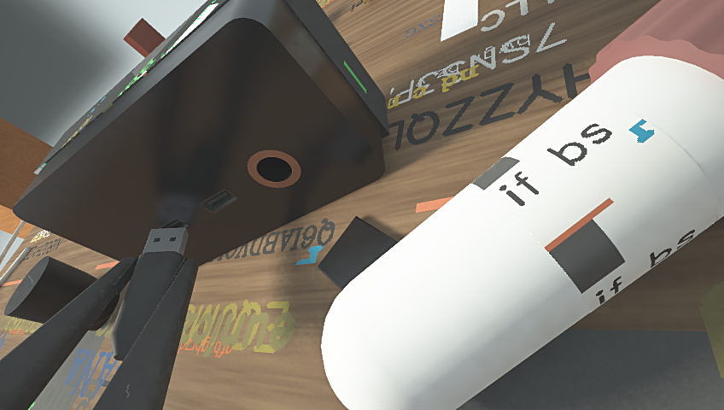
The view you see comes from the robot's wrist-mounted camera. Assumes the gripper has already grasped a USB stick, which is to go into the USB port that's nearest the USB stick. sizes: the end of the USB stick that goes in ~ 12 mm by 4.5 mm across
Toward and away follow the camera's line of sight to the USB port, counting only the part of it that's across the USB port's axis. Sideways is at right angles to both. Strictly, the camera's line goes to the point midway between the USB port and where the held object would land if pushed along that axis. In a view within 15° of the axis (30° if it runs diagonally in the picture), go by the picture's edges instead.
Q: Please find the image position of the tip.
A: (170, 231)

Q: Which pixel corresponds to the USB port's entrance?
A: (172, 228)

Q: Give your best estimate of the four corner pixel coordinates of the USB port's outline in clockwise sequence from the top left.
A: (156, 231), (176, 219), (188, 225), (168, 237)

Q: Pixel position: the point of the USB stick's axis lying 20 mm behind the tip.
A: (156, 276)

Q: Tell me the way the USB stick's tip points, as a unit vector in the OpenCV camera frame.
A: [-0.14, -0.70, 0.70]

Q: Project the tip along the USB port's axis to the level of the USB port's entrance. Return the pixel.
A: (171, 228)

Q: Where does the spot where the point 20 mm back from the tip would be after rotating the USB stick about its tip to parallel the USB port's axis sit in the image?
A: (152, 279)

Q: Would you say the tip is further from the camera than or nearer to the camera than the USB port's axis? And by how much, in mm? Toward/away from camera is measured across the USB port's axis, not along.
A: 0.2 mm nearer

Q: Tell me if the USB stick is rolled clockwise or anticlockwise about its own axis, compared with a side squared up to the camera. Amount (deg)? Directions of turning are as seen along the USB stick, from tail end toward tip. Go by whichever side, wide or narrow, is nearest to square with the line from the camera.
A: 25° anticlockwise

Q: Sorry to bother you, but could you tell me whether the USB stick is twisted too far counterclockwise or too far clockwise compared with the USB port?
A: Clockwise

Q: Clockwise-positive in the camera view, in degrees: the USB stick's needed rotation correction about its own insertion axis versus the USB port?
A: -39°

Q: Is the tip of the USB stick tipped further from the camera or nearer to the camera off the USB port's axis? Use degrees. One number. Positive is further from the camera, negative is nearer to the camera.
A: 7

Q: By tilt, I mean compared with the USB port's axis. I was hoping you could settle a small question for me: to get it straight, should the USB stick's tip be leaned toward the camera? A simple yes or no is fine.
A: Yes

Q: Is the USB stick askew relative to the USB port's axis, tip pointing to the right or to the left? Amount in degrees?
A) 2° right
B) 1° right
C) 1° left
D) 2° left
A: D

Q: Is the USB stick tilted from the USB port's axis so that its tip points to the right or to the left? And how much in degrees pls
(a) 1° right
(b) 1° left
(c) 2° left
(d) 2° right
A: c
